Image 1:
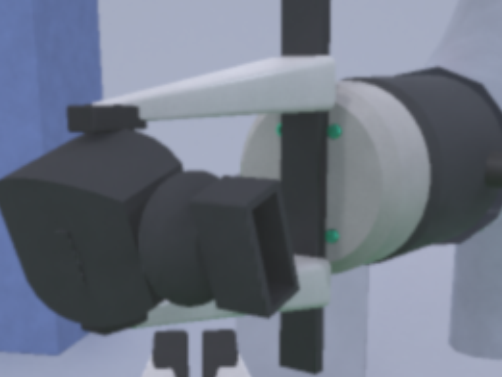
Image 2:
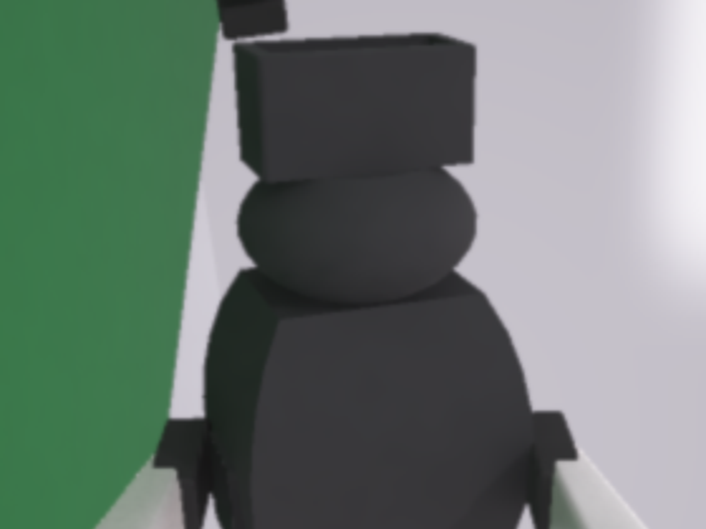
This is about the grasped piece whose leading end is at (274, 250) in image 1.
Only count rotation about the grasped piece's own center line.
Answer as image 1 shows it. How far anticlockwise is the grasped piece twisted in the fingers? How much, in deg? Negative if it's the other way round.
18
